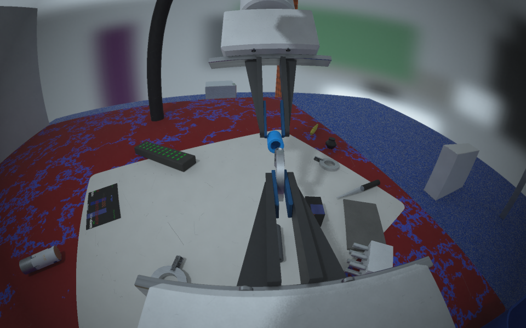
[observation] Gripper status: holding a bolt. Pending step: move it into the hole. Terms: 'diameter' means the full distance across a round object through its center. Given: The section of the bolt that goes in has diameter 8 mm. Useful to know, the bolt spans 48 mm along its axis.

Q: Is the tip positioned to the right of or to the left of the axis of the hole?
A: Right

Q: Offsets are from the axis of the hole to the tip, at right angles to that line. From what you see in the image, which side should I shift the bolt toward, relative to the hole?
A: The left

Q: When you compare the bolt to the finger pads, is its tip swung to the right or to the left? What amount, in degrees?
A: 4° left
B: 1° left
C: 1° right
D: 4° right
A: D

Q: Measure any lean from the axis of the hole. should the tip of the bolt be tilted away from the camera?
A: yes

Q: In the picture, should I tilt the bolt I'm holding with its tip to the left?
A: Yes

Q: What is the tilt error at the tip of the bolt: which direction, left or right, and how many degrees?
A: Right, 6°
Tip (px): (279, 151)
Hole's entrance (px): (275, 146)
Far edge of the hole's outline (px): (276, 150)
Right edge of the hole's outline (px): (280, 145)
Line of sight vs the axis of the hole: 22°
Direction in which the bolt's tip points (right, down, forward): [0.05, -0.61, 0.79]
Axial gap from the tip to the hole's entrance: 9 mm
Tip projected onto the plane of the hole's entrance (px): (278, 147)
